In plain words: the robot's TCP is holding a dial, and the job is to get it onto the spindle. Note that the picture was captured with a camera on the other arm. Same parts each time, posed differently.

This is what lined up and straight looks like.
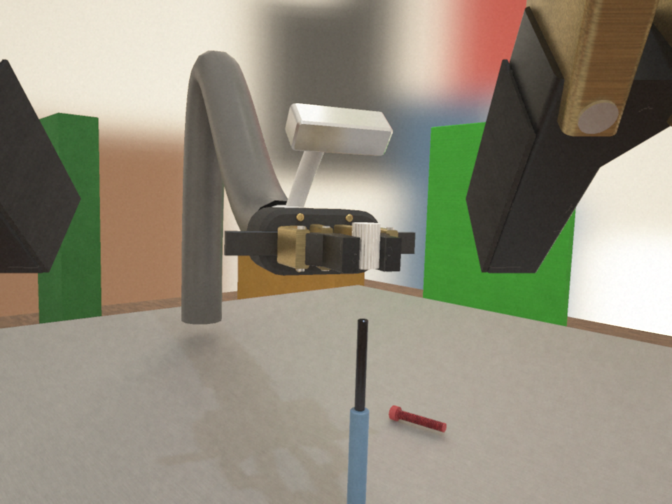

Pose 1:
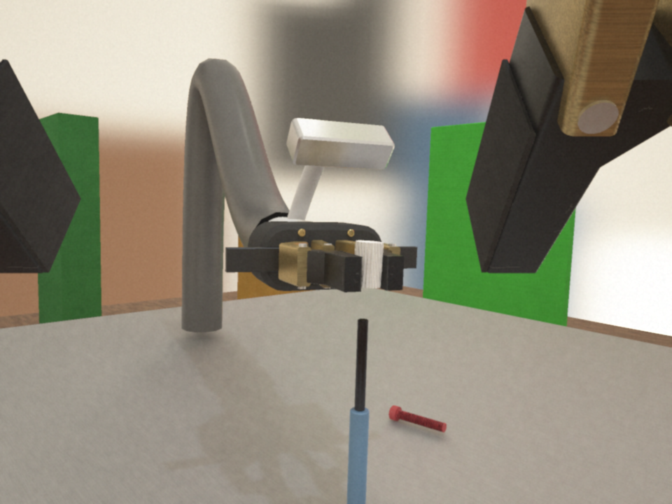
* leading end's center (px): [366, 286]
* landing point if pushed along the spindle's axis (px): [365, 320]
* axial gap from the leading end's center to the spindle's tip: 19.1 mm

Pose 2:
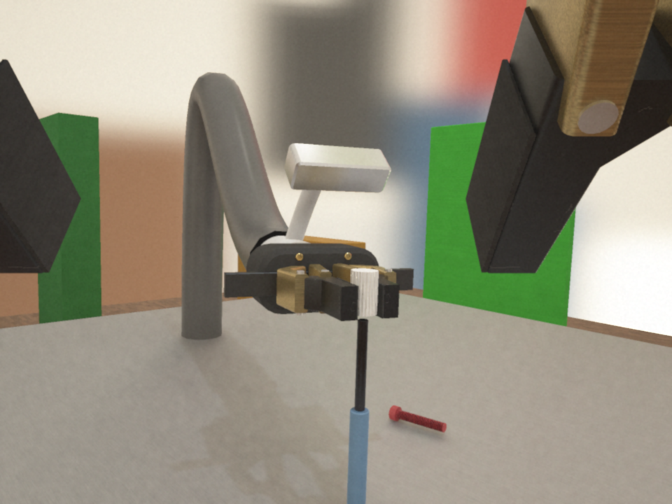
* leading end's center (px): [363, 313]
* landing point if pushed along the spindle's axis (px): [362, 319]
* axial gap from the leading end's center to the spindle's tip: 3.3 mm

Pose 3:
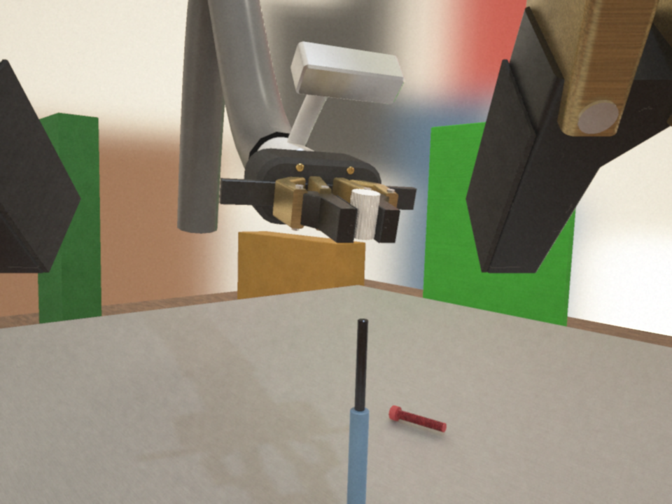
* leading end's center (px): [360, 236]
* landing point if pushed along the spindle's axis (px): [357, 319]
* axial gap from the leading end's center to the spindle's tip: 45.9 mm

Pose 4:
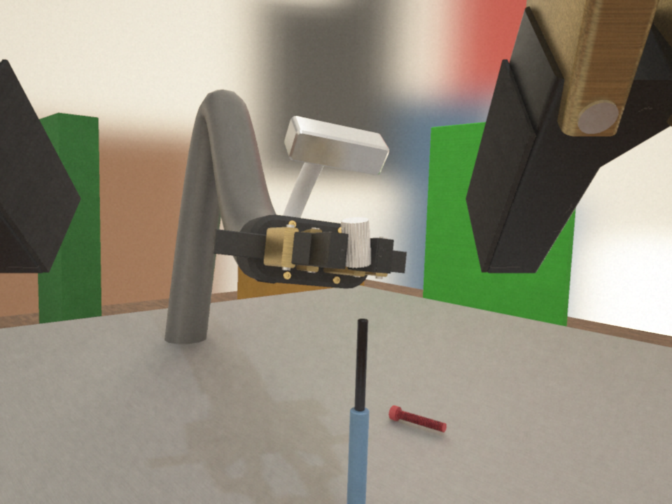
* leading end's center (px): [357, 263]
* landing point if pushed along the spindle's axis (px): [355, 319]
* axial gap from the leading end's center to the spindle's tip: 30.9 mm
